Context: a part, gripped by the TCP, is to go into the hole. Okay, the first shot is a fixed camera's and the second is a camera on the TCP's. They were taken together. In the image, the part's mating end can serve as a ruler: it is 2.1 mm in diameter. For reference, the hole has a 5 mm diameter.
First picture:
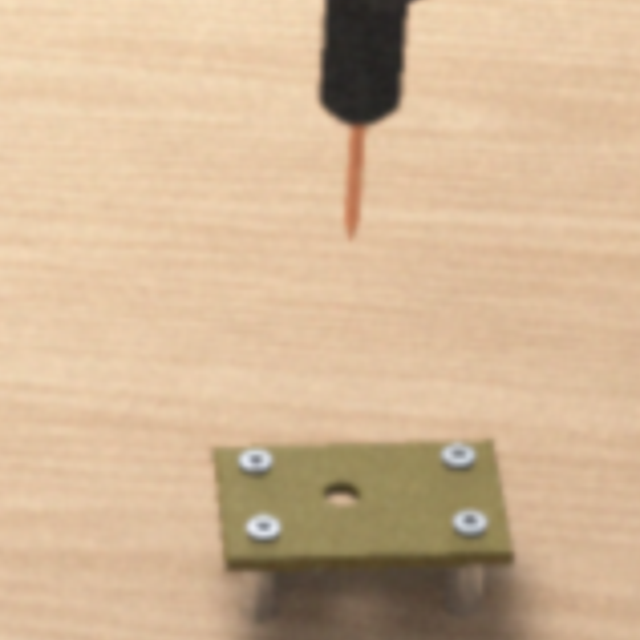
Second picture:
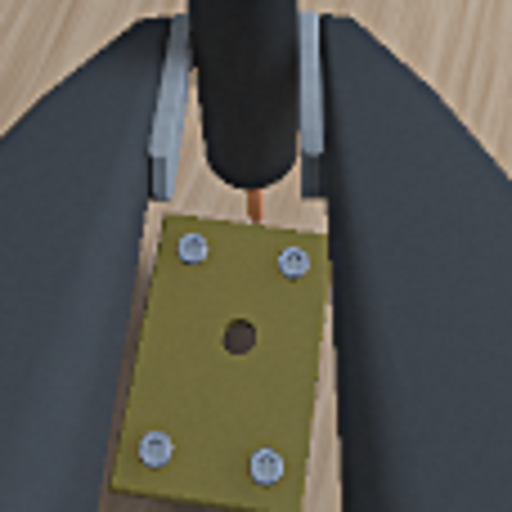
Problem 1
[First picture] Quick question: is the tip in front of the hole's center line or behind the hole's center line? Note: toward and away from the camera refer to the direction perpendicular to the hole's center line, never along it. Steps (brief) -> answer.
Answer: The first picture: tip at [350, 240], hole at [341, 493]
The second picture: tip at [256, 223], hole at [238, 336]
Let g be the gap along the axis, d the offset away from the first picture's camera, and s the offset to the right in the first picture
s ≈ -1.1 mm
In the first picture it looks 33.2 mm out along the axis: 0.8 g + 0.6 d = 33.2
In the second picture it looks 3.7 mm across the axis (right is positive): 0.93 d - 0.38 s = 3.7
Solving: g = 38.9 mm, d = 3.5 mm
Answer: behind
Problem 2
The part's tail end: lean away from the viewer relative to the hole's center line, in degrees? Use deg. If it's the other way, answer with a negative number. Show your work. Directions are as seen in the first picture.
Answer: Tip at [350, 240]
30 mm back along its center line: [363, 40]
If it were straight, that would be at [363, 39]
The difference has a component of 0.2 px toward the viewer
At about 4.14 px/mm, that's 0.2 / 4.14 = 0.0 mm
Its tail end leans asin(0.0 / 30) = 0° that way
Answer: 0
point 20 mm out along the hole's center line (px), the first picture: [349, 373]
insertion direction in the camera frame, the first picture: [0.03, 0.70, 0.72]
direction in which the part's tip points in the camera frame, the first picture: [0.03, 0.69, 0.72]
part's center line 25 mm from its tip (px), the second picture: [250, 129]
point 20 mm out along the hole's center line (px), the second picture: [233, 283]
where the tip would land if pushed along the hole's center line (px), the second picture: [263, 335]
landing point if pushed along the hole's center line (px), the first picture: [334, 477]
